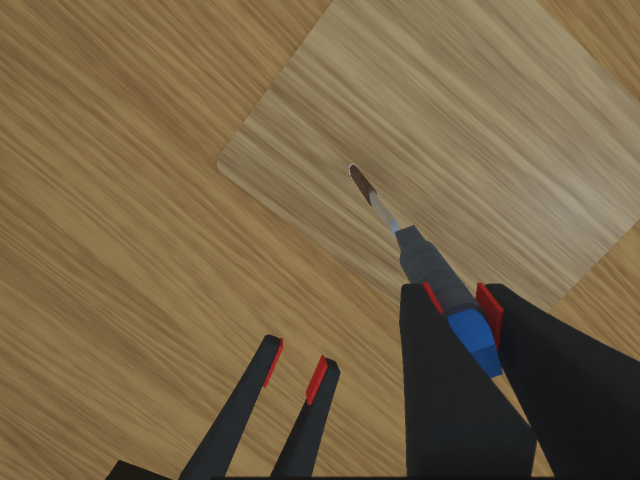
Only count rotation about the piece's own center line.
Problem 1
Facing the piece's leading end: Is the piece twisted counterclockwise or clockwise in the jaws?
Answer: clockwise

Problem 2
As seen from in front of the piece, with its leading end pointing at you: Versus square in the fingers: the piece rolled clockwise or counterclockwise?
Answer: clockwise

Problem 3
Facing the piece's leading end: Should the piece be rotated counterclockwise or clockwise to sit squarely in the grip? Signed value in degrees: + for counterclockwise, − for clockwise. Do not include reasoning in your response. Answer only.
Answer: 20

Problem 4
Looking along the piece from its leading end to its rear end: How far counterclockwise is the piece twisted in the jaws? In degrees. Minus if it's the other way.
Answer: -20
